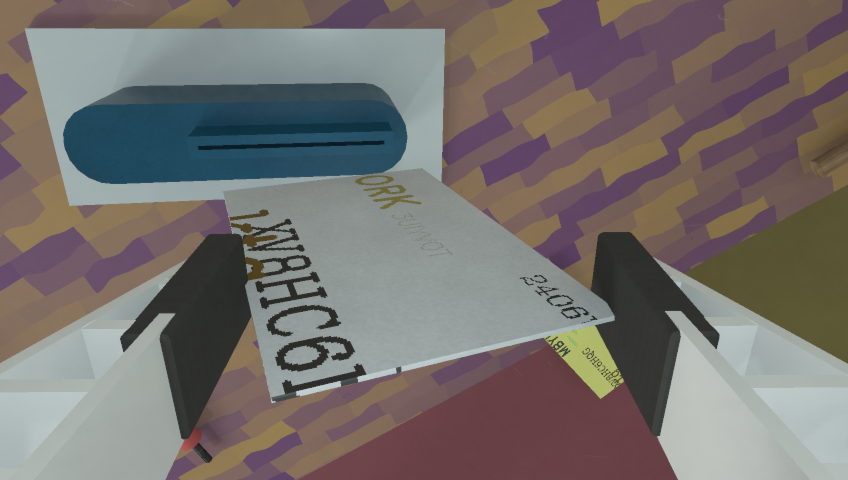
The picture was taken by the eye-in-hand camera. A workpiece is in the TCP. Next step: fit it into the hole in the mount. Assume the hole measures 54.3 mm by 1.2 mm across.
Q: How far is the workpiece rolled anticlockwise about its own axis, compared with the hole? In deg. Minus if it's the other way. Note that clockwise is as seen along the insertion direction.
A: 1
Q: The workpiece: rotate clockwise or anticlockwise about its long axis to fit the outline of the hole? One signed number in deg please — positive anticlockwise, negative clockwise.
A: -1
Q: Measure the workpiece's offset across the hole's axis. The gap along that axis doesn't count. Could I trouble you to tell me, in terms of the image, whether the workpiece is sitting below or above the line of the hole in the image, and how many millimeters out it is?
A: Below, 4 mm
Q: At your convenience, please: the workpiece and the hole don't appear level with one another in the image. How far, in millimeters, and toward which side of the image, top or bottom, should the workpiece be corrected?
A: Toward the top, 4 mm
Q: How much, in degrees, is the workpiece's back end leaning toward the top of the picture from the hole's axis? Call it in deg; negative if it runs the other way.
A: 0
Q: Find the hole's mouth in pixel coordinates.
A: (293, 145)
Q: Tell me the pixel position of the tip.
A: (328, 180)
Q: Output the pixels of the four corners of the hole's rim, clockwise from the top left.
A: (201, 145), (380, 140), (381, 144), (202, 150)
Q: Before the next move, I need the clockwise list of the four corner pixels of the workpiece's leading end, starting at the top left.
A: (228, 190), (417, 168), (417, 171), (229, 193)
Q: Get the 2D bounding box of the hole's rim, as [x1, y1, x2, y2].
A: [201, 140, 381, 150]
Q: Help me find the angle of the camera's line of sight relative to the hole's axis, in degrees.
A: 14°
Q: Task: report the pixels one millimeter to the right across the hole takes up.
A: 3.4
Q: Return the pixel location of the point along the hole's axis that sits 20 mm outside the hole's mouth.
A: (290, 163)
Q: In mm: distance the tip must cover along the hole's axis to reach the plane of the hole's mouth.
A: Unclear when looking along the axis: probably 17 to 36 mm. A look from the side would settle it.
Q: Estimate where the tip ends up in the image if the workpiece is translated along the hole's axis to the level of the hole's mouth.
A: (327, 158)
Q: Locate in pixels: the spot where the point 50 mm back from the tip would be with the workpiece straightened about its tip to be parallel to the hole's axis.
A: (330, 259)
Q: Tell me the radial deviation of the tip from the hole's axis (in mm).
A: 11 mm
